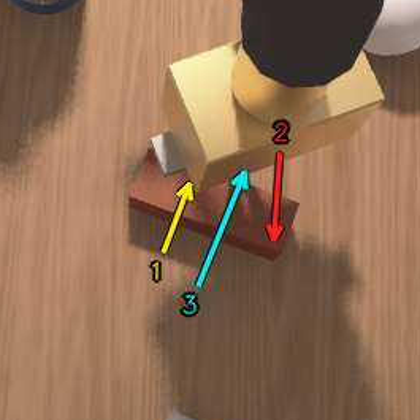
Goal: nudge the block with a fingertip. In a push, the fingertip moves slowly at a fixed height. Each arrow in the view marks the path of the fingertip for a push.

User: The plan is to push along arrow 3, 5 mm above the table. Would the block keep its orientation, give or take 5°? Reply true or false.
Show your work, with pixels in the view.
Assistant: The push goes from [198, 285] to [244, 173].
In the view, it goes mostly up.
The center of mass is at [211, 205].
The push's line passes right of the center of mass.
Pushing up, right of the center of mass, turns it counterclockwise.
Answer: false
